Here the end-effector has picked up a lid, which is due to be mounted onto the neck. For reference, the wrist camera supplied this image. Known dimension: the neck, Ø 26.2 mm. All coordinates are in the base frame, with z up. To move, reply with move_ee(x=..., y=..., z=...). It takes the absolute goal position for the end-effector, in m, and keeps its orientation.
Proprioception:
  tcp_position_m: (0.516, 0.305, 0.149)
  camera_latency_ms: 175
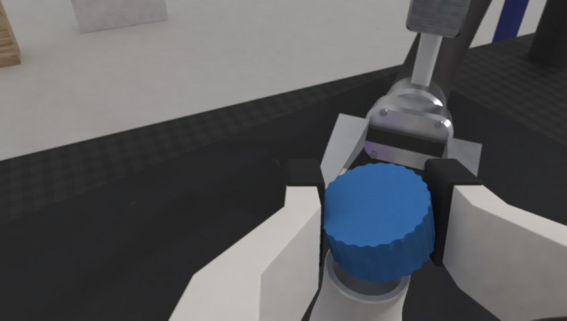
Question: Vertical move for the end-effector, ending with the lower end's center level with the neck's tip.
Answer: move_ee(x=0.516, y=0.305, z=0.139)
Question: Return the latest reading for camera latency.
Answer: 175 ms
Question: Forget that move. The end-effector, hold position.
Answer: move_ee(x=0.516, y=0.305, z=0.149)
